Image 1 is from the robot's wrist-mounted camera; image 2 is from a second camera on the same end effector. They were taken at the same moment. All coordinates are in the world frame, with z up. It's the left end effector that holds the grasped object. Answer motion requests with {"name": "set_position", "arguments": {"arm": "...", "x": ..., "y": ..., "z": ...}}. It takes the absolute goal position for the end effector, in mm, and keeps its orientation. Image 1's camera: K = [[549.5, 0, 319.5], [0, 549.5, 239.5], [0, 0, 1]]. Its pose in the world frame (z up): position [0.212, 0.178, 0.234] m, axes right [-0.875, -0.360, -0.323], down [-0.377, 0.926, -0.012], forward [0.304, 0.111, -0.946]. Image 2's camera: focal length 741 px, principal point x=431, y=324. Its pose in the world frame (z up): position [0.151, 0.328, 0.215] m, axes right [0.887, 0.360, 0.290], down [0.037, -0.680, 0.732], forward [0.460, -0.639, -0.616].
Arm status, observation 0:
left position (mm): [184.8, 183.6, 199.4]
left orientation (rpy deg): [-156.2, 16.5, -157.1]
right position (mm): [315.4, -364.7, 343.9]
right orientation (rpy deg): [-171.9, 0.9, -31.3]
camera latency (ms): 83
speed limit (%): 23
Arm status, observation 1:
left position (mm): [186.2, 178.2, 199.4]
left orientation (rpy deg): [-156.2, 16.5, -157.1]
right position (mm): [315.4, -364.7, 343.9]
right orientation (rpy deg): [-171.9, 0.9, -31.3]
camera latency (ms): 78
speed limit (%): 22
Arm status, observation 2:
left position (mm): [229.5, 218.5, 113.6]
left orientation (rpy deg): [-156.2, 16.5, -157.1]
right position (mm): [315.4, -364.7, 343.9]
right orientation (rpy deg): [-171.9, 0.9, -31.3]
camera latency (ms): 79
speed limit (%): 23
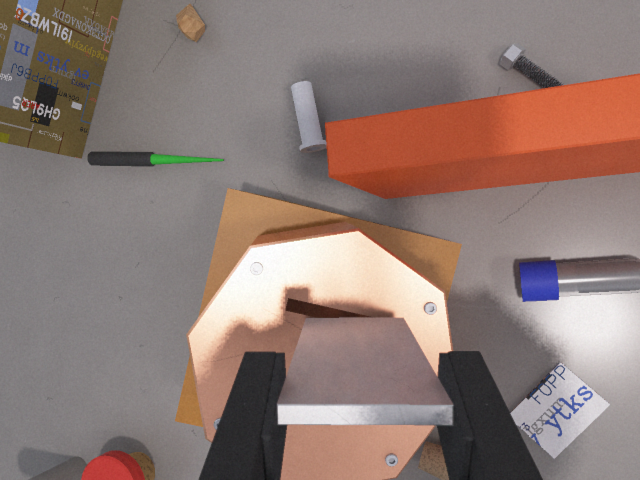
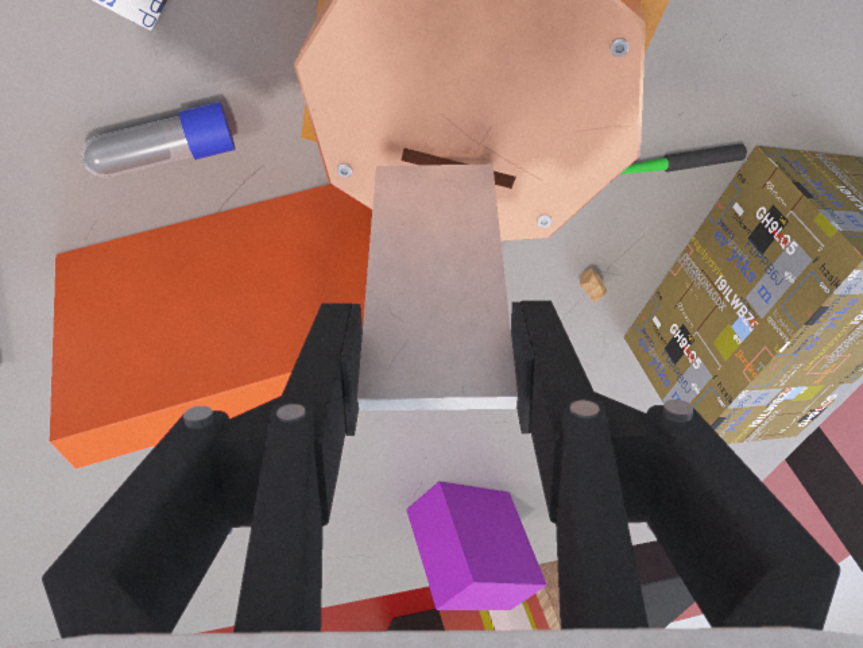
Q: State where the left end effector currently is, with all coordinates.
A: [229.5, 218.5, 113.6]

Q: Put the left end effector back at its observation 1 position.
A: {"name": "set_position", "arguments": {"arm": "left", "x": 186.2, "y": 178.2, "z": 199.4}}
